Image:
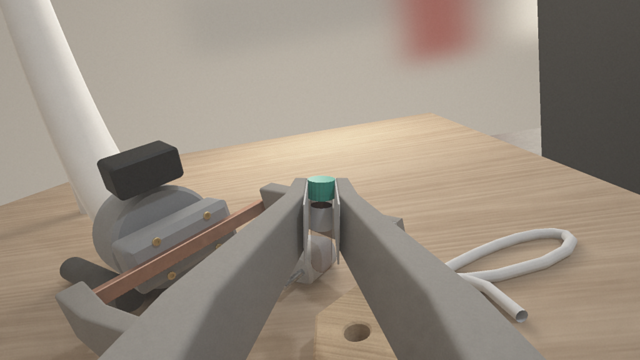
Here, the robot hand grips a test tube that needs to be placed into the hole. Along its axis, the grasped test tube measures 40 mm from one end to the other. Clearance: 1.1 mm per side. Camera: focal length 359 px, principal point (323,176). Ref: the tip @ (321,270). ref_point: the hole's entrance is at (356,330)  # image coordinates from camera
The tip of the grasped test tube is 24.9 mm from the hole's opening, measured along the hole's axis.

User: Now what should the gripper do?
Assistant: Swing the test tube's back end 10 degrees left, pivoting on its tip. Move the test tube 9.8 mm right and 9.0 mm toward the camera. Then guide it straight in.

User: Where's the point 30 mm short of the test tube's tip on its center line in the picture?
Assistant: (321,202)

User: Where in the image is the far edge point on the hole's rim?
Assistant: (354,322)

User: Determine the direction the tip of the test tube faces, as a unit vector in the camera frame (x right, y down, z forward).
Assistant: [0.00, 0.97, 0.25]

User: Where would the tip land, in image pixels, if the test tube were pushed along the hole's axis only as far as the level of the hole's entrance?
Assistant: (331,321)
